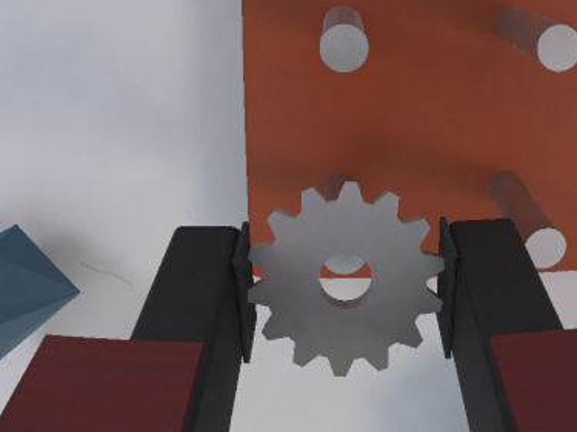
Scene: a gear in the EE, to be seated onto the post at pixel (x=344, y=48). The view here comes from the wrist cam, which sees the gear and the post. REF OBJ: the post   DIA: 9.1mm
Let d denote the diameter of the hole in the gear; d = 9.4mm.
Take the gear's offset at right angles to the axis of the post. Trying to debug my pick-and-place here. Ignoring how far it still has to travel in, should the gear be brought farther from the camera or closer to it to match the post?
Closer
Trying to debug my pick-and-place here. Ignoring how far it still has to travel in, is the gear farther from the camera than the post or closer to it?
Farther
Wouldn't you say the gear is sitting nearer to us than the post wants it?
No
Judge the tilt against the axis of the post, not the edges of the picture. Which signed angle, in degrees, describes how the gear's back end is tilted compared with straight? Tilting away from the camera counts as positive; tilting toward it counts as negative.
-18°
